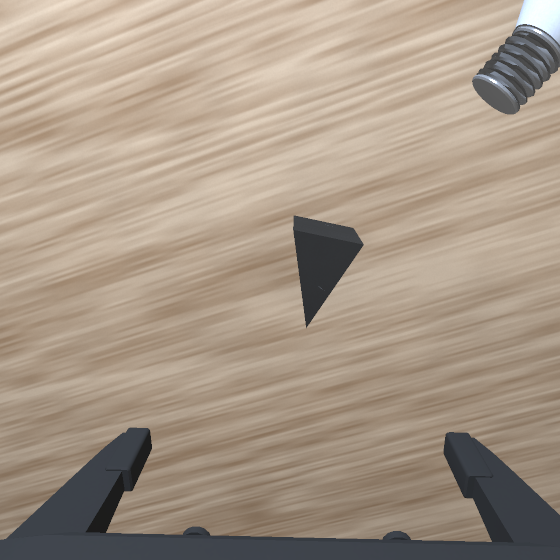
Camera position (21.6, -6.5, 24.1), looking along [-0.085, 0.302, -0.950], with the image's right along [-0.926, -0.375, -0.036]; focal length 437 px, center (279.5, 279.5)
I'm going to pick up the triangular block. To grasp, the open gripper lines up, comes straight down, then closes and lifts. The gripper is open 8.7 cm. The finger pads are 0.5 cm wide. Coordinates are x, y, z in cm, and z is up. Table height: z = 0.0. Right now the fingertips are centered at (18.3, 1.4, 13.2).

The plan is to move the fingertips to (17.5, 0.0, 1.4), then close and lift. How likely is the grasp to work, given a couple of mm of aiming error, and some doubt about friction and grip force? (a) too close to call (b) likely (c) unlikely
b

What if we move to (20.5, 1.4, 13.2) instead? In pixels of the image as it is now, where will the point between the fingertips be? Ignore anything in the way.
(228, 415)

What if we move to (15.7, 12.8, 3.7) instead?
(263, 495)
